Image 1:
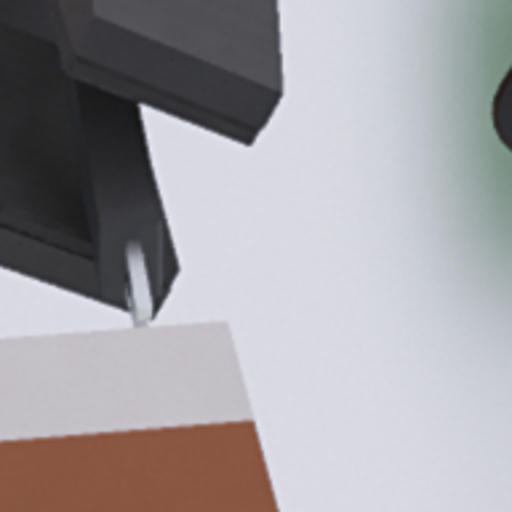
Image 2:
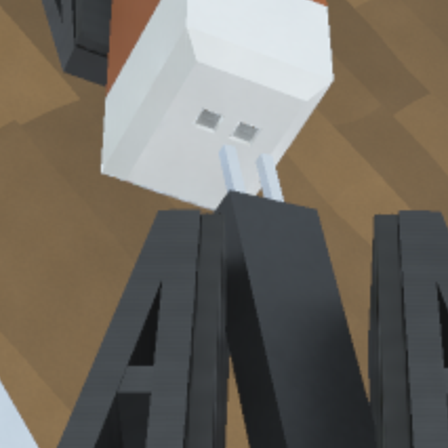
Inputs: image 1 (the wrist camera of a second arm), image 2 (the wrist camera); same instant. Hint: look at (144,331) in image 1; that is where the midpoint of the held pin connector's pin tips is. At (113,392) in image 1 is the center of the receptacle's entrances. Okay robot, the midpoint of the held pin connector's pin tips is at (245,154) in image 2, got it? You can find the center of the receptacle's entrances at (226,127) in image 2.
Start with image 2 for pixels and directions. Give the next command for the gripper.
Tilt the held pin connector's back end 9 degrees left and 5 degrees toward the camera, pivoting on its tip. Move the held pin connector 2 mm left and 3 mm away from the camera. Then slide it straight in.

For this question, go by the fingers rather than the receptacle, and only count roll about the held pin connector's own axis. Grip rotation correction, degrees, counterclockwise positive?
+29°
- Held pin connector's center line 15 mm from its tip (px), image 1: (117,184)
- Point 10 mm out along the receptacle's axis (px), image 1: (96,305)
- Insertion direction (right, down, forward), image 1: [0.13, 0.69, -0.72]
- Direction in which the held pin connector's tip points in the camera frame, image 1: [0.13, 0.80, -0.59]
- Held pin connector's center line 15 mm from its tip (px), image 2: (278,295)
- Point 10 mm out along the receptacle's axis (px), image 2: (228,208)
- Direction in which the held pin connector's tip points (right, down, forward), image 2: [-0.18, -0.74, 0.65]
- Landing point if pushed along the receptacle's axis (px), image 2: (244,104)
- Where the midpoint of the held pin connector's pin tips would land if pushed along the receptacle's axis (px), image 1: (156,386)

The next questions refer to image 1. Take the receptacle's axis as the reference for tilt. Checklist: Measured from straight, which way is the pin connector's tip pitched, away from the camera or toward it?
The tip is pitched 10° away from the camera.

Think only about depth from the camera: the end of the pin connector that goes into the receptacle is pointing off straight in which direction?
Away from the camera
